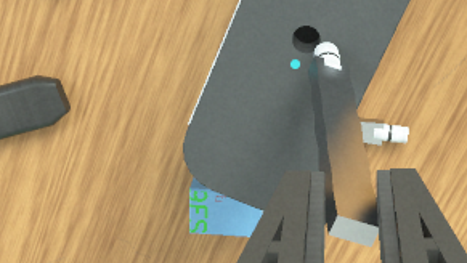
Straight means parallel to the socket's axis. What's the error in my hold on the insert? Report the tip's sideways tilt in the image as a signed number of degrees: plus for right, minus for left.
-5°
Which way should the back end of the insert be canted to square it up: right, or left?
It should be canted left.
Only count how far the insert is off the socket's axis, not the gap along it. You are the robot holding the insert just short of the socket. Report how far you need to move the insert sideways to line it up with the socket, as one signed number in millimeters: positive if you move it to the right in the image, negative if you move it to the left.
-4.4 mm
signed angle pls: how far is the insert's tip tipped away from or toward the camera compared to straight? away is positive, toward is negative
-7°
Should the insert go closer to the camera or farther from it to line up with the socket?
Closer
